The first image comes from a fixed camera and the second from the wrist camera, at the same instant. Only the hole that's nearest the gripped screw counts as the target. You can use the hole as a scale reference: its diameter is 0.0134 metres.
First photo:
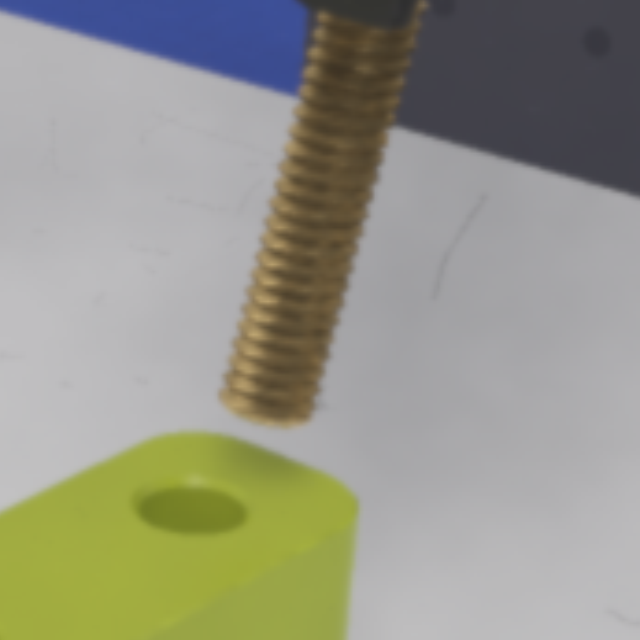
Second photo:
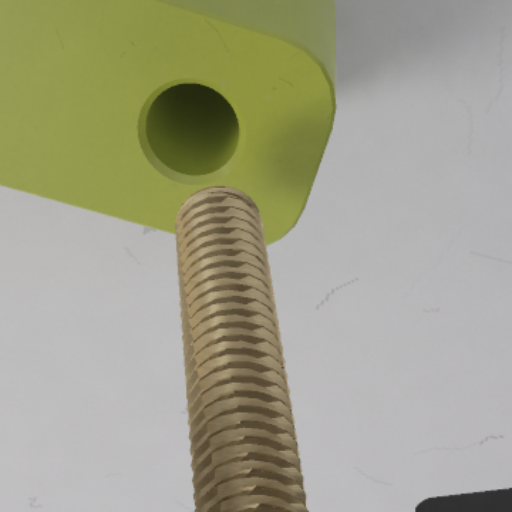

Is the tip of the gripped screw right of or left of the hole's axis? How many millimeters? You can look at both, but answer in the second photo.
Right, 6.0 mm

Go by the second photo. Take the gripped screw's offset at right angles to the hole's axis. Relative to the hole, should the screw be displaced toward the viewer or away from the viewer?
Toward the viewer

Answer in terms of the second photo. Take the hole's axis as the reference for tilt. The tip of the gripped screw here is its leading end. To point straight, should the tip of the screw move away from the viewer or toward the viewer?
away

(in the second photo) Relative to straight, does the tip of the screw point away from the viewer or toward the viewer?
toward

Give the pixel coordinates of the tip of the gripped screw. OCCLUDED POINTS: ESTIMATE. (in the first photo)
[264, 409]

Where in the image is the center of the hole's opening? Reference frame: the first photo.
[192, 504]

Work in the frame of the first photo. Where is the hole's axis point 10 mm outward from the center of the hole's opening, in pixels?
[197, 433]

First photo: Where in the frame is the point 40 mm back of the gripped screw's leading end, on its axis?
[348, 96]

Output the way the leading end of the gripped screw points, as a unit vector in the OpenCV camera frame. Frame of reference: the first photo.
[-0.15, 0.88, 0.45]

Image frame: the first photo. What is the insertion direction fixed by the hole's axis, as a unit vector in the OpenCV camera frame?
[0.04, 0.86, 0.51]

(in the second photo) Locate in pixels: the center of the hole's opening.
[191, 133]

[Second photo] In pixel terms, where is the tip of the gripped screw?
[218, 221]

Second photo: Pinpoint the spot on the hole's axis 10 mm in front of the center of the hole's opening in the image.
[184, 164]

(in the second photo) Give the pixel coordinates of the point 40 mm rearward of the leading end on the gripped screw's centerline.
[242, 435]

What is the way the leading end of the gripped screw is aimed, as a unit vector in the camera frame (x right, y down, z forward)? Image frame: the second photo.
[-0.09, -0.76, 0.64]

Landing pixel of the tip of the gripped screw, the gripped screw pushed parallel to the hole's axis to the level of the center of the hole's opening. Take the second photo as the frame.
[225, 178]

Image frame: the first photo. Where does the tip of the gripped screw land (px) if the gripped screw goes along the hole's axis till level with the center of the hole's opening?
[257, 501]

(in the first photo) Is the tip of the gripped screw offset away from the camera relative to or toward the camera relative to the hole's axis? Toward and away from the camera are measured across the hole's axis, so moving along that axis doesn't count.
Away

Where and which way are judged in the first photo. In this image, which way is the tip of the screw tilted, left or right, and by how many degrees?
Left, 10 degrees

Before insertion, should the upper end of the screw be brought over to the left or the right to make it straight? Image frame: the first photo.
left
